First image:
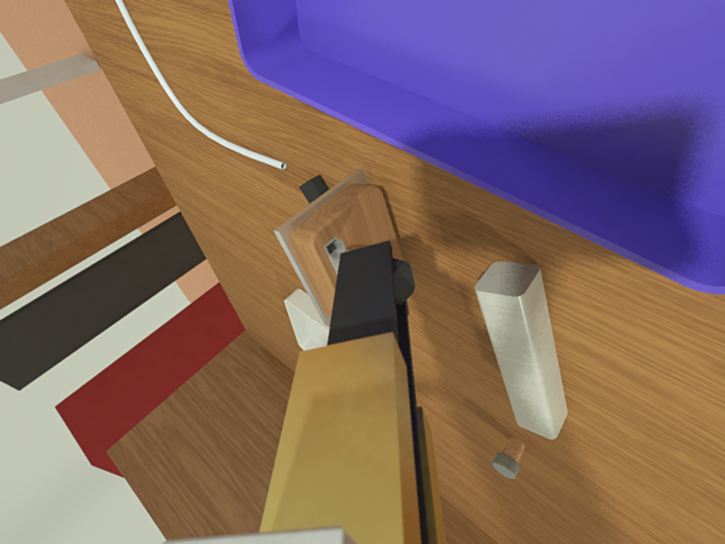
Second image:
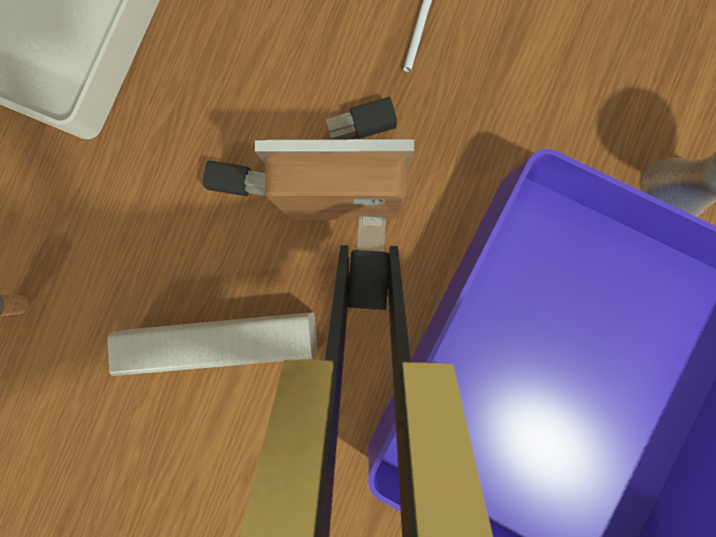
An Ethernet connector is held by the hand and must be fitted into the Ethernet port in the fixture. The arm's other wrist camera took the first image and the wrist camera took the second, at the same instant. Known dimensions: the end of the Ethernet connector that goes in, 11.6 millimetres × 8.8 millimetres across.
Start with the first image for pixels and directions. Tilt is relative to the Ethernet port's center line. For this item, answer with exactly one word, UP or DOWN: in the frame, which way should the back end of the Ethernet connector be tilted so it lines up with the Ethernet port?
UP

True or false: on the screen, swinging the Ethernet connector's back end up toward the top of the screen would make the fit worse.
False

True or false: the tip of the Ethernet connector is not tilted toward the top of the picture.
False

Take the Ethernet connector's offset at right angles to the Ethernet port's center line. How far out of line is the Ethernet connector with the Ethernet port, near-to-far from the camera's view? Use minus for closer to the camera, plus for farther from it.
-5.6 mm

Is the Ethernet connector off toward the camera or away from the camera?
toward the camera

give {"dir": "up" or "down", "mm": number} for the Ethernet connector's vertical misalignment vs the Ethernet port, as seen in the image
{"dir": "down", "mm": 3.7}

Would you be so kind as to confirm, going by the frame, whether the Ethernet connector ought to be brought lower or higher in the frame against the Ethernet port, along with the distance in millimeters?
Higher, 3.7 mm

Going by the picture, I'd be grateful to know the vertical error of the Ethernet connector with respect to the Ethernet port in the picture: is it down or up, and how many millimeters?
Down, 3.7 mm
